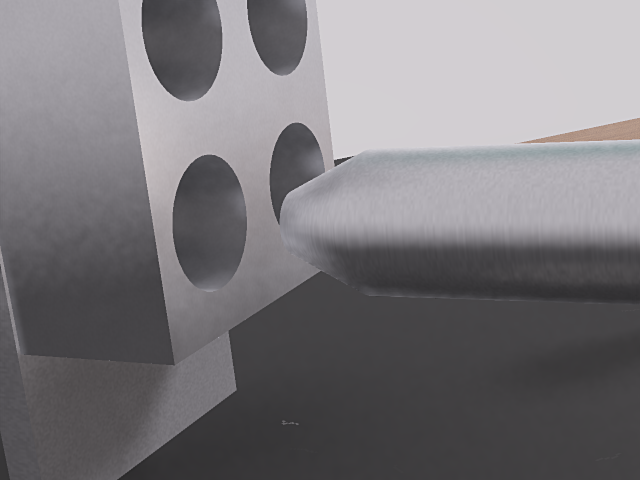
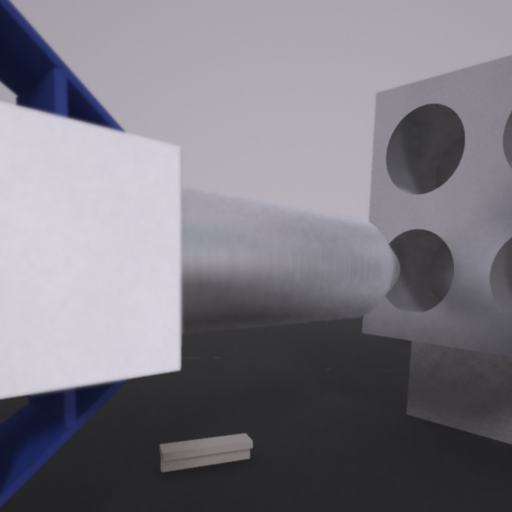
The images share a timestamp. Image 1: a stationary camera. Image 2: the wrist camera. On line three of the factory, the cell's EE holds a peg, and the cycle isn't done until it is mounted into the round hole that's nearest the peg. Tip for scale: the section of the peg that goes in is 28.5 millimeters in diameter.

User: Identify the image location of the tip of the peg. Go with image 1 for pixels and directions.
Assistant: (295, 222)

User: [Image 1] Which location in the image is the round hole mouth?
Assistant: (211, 223)

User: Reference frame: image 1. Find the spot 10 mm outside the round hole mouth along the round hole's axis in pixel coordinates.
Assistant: (252, 223)

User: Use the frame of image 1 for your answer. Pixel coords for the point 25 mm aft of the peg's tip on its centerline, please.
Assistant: (410, 222)

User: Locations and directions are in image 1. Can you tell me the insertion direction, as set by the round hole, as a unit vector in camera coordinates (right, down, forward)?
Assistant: [-0.89, -0.01, 0.45]

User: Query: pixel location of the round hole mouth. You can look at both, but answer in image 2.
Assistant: (414, 271)

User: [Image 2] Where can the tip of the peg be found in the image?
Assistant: (381, 269)

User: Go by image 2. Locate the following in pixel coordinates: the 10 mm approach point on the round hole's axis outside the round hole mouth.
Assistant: (398, 270)

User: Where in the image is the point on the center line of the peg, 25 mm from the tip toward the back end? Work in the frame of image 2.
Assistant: (330, 267)

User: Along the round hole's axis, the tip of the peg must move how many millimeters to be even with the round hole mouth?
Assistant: 20.0 mm

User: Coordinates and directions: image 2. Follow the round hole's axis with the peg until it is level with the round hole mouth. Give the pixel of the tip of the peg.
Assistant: (413, 271)

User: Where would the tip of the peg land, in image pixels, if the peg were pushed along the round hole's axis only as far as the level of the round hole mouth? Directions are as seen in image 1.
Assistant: (211, 222)

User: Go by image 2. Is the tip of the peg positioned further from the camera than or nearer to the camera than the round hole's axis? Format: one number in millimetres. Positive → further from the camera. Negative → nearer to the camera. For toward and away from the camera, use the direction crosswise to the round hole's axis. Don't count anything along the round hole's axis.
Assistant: 0.1

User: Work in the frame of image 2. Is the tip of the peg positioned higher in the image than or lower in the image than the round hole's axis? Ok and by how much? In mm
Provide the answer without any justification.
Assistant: 0.1 mm higher
